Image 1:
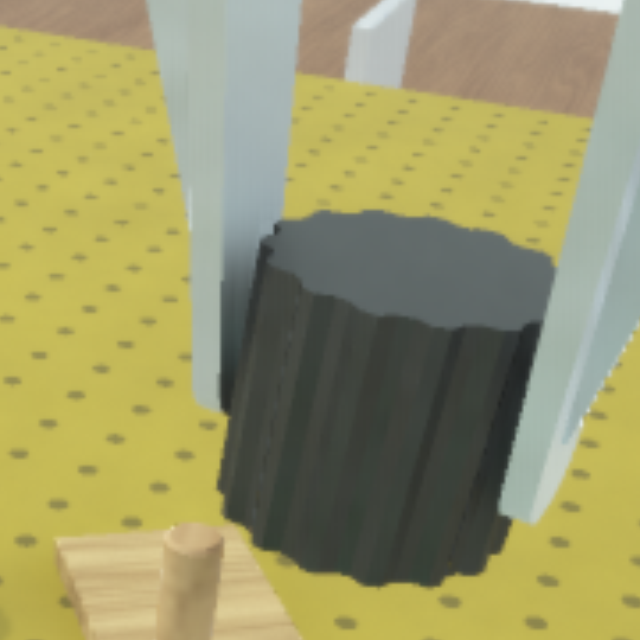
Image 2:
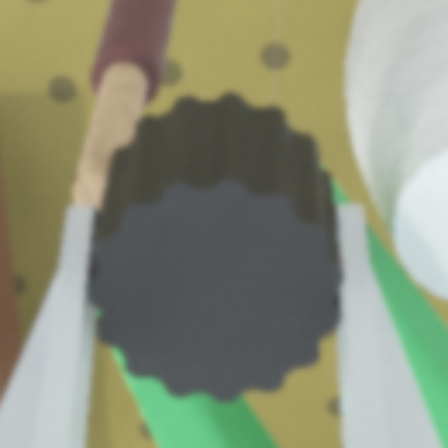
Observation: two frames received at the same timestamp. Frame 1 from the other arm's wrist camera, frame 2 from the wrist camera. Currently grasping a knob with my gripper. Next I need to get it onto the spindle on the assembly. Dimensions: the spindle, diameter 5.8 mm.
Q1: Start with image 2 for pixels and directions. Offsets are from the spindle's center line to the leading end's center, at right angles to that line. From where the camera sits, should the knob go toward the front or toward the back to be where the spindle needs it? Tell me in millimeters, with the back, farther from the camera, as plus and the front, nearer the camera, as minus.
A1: +5.7 mm
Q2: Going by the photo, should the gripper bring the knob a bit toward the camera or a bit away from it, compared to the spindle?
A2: A bit away from the camera, 5.7 mm.
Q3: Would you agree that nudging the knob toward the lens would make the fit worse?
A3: Yes
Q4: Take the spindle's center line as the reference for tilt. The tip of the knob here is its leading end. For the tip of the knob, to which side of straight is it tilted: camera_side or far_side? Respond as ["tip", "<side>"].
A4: ["tip", "far_side"]
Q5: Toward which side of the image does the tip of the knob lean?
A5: Left
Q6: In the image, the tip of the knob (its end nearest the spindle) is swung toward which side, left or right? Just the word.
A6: left
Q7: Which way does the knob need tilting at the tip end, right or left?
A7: Right
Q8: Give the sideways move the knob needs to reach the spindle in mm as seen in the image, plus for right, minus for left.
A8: -13.5 mm
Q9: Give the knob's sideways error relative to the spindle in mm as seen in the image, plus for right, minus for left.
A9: +13.5 mm
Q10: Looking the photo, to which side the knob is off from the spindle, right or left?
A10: Right
